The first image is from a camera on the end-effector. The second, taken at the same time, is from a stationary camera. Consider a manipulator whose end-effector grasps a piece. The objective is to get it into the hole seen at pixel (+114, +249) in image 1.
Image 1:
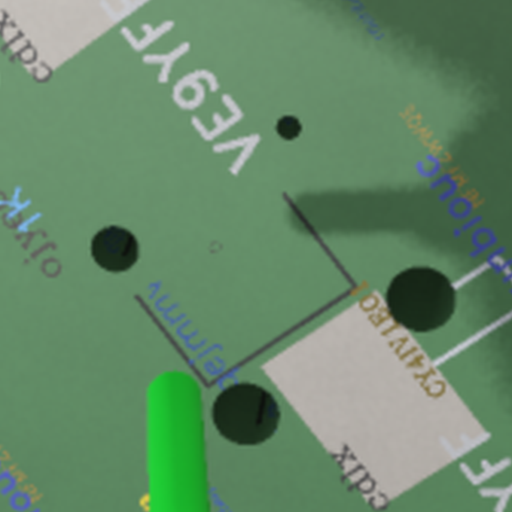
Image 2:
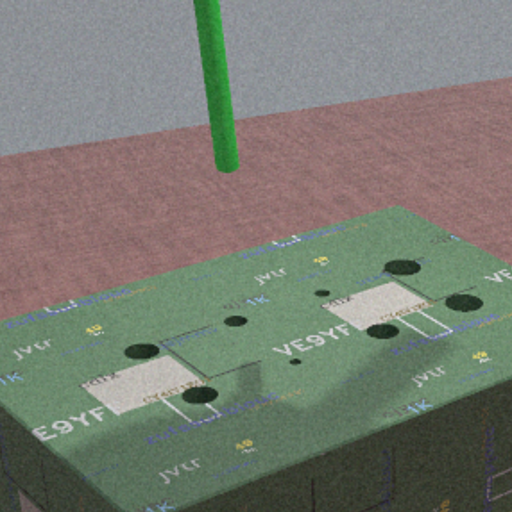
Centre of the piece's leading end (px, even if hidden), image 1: x=174, y=393
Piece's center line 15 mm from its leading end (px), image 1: x=178, y=476
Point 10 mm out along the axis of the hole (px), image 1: x=100, y=282
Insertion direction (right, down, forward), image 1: [0.14, -0.27, 0.95]
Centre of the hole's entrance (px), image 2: x=235, y=321
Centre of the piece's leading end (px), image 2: x=227, y=168
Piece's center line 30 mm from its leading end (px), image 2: x=210, y=30
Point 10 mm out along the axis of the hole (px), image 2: x=233, y=280
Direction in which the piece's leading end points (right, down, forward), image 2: [-0.03, 0.77, 0.64]
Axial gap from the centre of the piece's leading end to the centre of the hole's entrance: 0.041 m
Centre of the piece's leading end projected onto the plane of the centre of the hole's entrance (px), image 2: x=239, y=345
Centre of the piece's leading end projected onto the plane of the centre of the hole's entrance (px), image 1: x=219, y=238
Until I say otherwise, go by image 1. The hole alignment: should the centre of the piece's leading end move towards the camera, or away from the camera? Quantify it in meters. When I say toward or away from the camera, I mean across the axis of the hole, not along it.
Away, 0.005 m
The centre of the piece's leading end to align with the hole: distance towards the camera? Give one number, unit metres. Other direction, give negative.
-0.005
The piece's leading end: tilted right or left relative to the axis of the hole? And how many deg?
Left, 8°
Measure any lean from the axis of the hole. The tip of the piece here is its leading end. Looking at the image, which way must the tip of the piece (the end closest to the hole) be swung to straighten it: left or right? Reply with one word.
right
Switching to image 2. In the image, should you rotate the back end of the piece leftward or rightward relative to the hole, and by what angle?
Rightward, 3°
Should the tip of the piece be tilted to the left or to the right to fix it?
The tip should be tilted to the left.
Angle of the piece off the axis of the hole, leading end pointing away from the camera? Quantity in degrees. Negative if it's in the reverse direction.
8
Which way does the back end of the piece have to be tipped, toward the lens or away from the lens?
Away from the lens
